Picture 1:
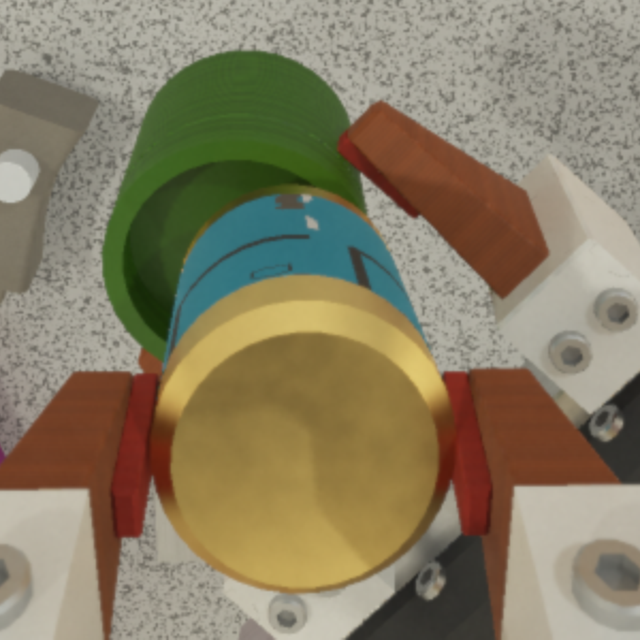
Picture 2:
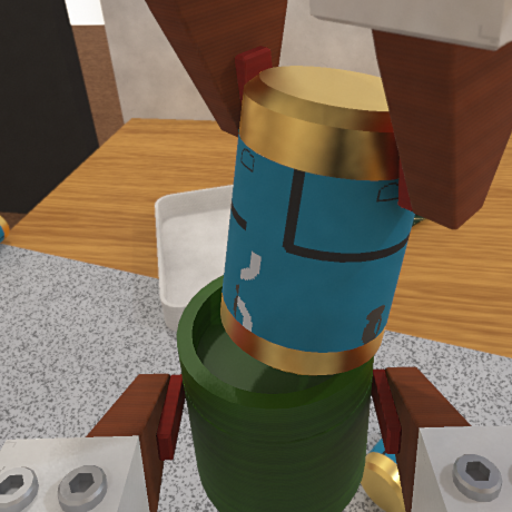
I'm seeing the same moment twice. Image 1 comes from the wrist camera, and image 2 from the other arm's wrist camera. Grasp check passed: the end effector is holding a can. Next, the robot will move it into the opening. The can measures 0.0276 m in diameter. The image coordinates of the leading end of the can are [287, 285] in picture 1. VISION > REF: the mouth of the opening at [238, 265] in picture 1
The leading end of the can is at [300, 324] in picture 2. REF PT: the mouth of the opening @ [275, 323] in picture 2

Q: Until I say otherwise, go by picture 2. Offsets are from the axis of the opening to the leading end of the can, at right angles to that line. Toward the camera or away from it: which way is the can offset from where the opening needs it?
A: Toward
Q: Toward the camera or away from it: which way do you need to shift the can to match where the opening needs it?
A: Away
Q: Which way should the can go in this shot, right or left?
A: It should go left.
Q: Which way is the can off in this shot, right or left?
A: It's off to the right.
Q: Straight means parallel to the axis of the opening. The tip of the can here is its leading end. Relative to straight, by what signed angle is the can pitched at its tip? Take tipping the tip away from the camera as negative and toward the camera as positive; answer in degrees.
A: +6°
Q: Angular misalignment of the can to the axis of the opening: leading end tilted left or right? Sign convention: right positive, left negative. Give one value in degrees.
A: -9
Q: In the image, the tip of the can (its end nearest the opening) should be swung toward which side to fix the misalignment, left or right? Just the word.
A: right
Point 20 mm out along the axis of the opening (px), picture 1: [231, 358]
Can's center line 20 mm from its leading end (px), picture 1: [294, 353]
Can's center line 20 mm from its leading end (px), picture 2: [318, 221]
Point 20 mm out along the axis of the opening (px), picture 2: [272, 234]
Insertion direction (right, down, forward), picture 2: [0.03, 0.87, 0.49]
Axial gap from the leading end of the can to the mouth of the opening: 5 mm
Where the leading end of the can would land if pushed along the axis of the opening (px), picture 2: [300, 343]
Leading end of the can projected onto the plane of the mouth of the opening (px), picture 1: [287, 266]
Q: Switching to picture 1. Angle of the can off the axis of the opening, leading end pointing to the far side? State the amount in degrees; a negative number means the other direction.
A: 11
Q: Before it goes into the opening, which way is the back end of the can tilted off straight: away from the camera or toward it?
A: The back end is tilted 11° toward the camera.
